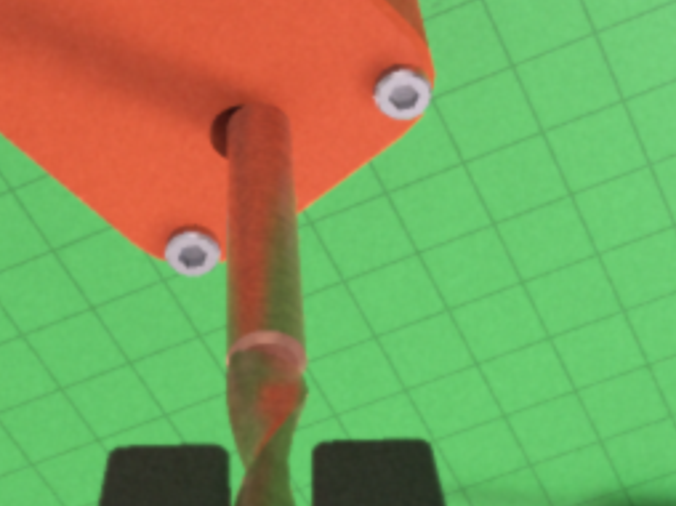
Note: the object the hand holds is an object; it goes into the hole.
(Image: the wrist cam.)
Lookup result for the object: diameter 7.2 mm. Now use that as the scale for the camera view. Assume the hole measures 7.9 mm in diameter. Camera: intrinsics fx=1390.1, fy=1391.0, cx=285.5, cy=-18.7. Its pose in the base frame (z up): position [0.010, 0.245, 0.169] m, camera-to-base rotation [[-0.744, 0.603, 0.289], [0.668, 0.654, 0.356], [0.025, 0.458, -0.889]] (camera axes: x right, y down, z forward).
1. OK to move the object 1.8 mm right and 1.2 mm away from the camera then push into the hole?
Not yet. That move goes the wrong way. Shift the object 1.8 mm left and 1.2 mm away from the camera. Then guide it straight in.
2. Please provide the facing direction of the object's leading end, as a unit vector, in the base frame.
[0.00, -0.01, -1.00]
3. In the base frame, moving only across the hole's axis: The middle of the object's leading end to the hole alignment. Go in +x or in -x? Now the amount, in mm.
+x, 2.1 mm
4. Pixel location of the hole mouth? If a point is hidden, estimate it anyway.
[243, 134]
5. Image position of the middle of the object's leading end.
[259, 126]
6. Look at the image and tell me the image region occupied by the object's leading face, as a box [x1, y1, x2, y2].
[233, 105, 284, 147]
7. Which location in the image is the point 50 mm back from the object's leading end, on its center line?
[269, 470]
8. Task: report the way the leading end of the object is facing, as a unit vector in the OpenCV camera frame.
[-0.03, -0.47, 0.88]
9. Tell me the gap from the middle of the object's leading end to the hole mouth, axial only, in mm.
0.2 mm
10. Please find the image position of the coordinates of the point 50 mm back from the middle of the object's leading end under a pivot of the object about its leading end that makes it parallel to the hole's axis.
[264, 467]
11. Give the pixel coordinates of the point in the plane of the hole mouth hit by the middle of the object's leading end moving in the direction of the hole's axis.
[259, 125]
